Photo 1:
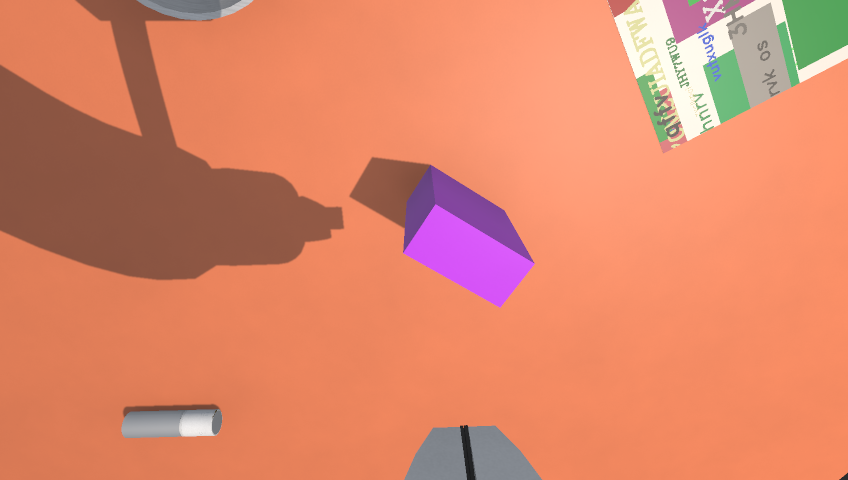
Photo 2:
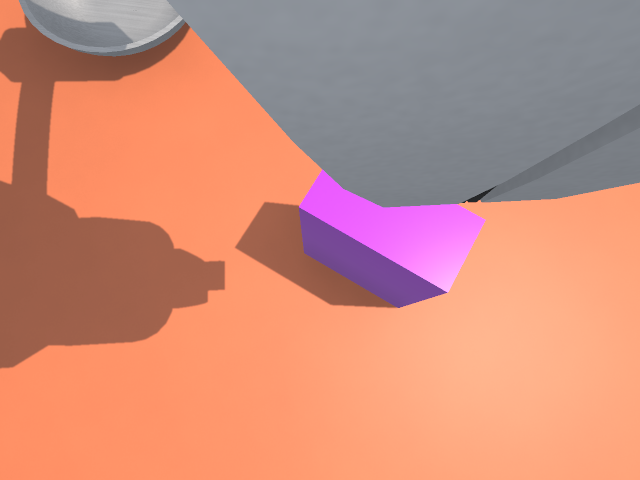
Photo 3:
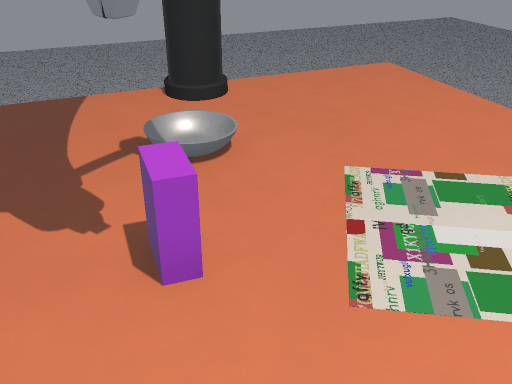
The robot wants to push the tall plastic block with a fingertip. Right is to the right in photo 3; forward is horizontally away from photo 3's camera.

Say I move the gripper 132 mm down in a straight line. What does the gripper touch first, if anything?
The tall plastic block
